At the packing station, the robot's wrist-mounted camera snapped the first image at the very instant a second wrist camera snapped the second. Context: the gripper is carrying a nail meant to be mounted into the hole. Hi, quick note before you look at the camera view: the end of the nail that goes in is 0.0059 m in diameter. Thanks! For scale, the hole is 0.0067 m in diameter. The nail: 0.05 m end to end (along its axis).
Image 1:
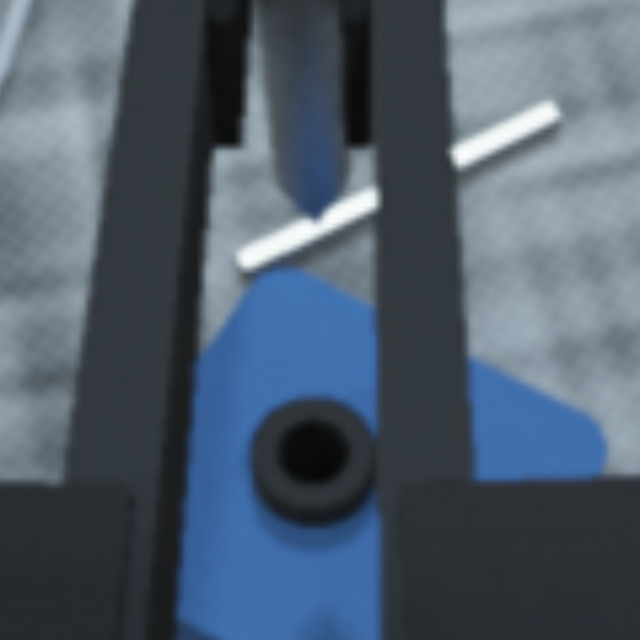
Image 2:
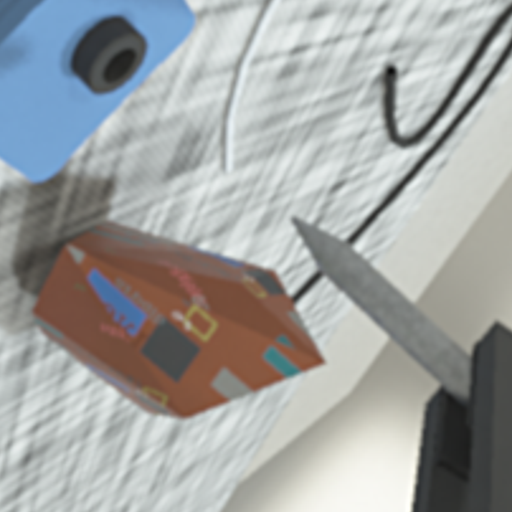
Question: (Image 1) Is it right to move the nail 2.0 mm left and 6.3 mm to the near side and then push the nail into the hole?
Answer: Yes. It's already straight, so go ahead.
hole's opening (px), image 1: (313, 452)
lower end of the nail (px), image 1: (316, 222)
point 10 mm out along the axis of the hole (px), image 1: (308, 413)
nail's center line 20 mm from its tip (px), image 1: (306, 96)
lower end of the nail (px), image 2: (292, 217)
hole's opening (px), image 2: (119, 65)
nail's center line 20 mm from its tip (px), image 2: (390, 310)
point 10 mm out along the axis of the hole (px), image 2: (159, 105)
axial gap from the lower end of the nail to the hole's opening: 35.3 mm
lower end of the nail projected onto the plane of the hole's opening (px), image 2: (141, 72)
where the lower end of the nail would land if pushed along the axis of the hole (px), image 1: (329, 388)
